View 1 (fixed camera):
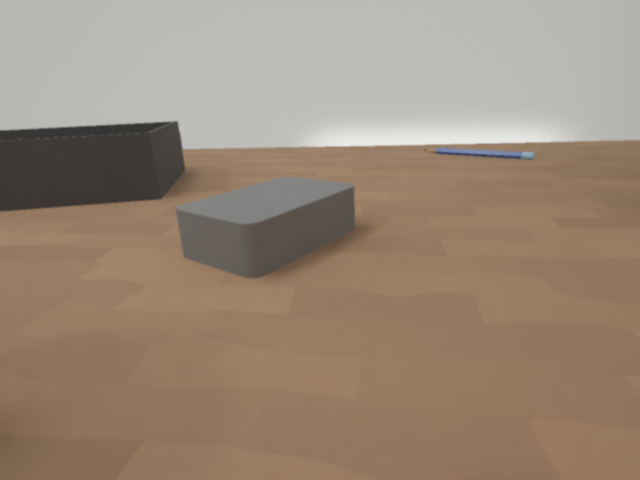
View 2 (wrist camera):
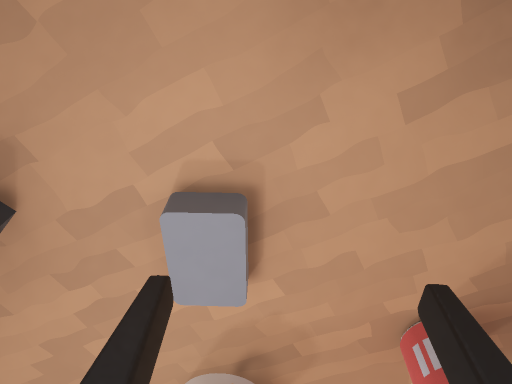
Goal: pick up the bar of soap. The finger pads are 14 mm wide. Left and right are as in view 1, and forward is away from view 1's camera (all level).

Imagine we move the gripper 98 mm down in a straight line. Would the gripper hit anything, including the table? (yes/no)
no
